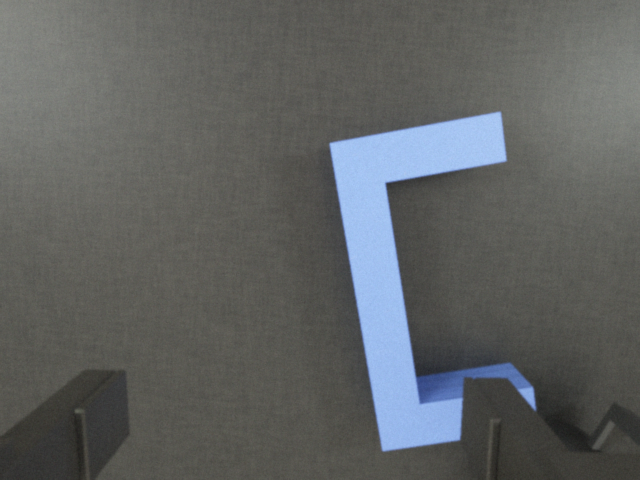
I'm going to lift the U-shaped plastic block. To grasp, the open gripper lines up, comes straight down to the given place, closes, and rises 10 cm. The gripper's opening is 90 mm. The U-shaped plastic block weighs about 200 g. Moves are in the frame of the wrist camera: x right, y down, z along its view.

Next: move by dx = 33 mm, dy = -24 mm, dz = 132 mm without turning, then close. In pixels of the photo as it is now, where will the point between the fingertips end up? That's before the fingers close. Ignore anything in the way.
(366, 277)

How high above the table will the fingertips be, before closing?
15 mm

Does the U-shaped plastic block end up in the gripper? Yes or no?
Yes
